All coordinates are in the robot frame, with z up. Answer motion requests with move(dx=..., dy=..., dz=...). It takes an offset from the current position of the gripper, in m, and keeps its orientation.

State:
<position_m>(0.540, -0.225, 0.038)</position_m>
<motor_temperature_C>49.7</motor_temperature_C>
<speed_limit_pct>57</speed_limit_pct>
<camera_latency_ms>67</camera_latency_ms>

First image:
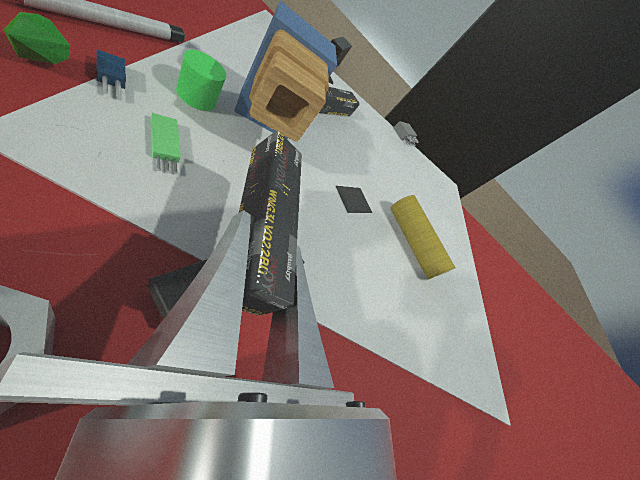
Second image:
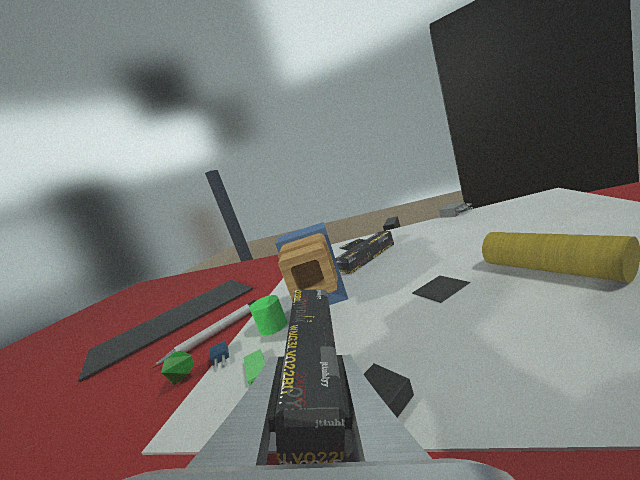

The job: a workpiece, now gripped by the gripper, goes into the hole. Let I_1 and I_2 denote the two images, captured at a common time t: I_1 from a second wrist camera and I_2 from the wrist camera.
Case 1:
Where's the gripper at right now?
(0.540, -0.225, 0.038)

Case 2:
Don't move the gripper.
move(dx=0.000, dy=0.000, dz=0.000)
